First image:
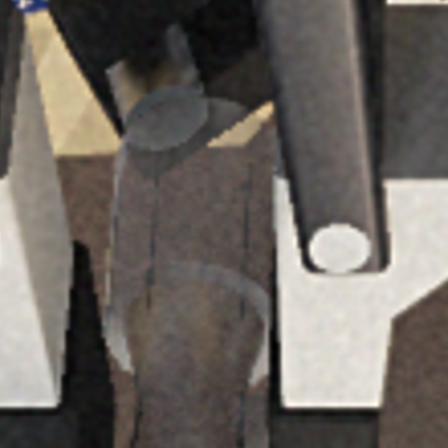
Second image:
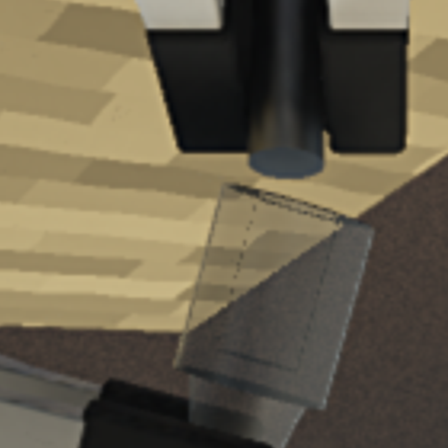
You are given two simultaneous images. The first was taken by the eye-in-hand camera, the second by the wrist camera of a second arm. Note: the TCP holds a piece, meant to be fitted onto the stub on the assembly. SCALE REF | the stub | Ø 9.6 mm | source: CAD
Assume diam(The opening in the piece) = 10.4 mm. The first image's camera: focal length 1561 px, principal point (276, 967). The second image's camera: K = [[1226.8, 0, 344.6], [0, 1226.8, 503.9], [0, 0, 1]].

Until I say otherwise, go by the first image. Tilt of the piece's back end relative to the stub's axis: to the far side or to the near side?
Near side
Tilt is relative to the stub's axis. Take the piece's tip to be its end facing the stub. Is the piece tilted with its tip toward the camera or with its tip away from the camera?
It's tilted 15° with its tip away from the camera.
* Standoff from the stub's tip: 6.2 mm
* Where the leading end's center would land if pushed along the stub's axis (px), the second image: (300, 157)
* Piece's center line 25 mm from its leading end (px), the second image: (245, 403)
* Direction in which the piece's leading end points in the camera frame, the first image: [0.03, -0.93, 0.35]
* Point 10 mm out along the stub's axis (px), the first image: (192, 197)
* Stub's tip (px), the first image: (166, 118)
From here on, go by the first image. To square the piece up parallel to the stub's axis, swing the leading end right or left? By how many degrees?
Left, 16°
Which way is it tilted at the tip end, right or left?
right
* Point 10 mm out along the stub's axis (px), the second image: (283, 241)
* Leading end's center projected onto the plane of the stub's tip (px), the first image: (187, 122)
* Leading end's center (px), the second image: (298, 206)
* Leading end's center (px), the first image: (203, 170)
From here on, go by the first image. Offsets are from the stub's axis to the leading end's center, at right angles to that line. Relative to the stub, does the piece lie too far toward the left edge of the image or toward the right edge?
It lies too far toward the right edge.
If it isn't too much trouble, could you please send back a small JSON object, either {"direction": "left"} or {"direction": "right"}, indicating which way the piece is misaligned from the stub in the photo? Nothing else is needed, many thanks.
{"direction": "right"}
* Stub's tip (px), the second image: (286, 164)
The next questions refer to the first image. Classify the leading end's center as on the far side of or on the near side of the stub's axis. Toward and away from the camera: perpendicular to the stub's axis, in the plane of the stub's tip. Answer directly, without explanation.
Far side
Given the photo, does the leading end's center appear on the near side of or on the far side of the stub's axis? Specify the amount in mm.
Far side, 1.8 mm
